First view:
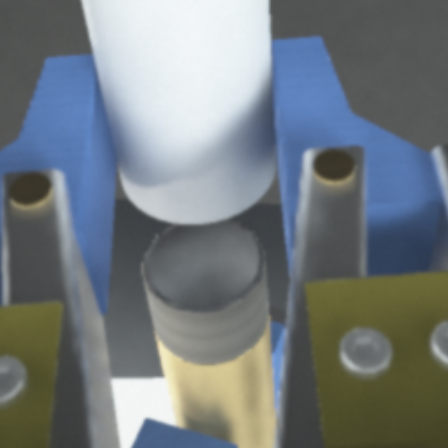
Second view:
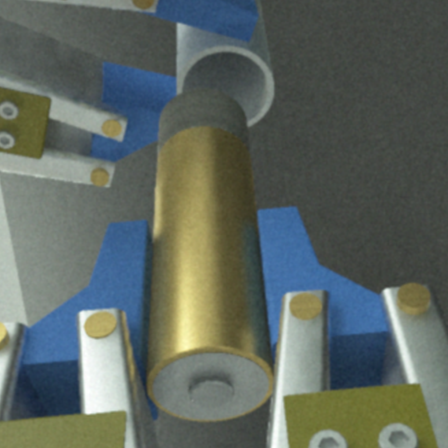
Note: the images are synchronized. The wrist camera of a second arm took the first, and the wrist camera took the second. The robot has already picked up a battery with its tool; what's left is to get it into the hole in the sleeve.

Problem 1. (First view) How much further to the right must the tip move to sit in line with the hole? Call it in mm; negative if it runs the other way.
1.2
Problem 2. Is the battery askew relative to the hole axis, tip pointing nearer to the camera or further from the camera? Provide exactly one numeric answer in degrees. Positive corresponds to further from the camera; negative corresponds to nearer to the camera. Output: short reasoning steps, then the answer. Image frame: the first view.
Tip at [203, 260]
50 mm back along its center line: [227, 430]
If it were straight, that would be at [227, 430]
The difference has a component of 0.0 px further from the camera
At about 4.97 px/mm, that's 0.0 / 4.97 = 0.0 mm
Its rear end leans asin(0.0 / 50) = 0° that way
Answer: 0
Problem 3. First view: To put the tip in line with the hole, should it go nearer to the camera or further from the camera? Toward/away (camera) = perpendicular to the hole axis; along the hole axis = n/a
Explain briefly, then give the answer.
The first view: tip at [203, 260], hole at [198, 165]
The second view: tip at [203, 125], hole at [225, 91]
Let g be the gap along the axis, d the offset away from the first view's camera, and s the offset to the right in the first view
s ≈ -1.2 mm
In the first view it looks 14.1 mm out along the axis: 0.71 g - 0.71 d = 14.1
In the second view it looks -5.1 mm across the axis (right is positive): 0.9 d + 0.44 s = -5.1
Solving: g = 14.8 mm, d = -5.1 mm
Answer: Further
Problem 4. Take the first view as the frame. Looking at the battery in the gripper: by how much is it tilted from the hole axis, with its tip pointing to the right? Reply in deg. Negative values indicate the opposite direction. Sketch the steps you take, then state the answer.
Tip at [203, 260]
50 mm back along its center line: [227, 430]
If it were straight, that would be at [227, 430]
The difference has a component of 0.0 px to the left
At about 5.4 px/mm, that's 0.0 / 5.4 = 0.0 mm
Its rear end leans asin(0.0 / 50) = 0° that way
Answer: 0
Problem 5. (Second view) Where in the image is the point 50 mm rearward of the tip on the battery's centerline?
[208, 308]
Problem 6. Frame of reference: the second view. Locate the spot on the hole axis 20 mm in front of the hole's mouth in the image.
[229, 143]
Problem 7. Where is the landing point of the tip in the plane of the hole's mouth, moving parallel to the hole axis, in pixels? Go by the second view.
[202, 87]
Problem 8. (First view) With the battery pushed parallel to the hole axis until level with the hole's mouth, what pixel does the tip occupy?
[193, 192]
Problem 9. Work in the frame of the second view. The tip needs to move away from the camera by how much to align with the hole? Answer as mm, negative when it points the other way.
1.1
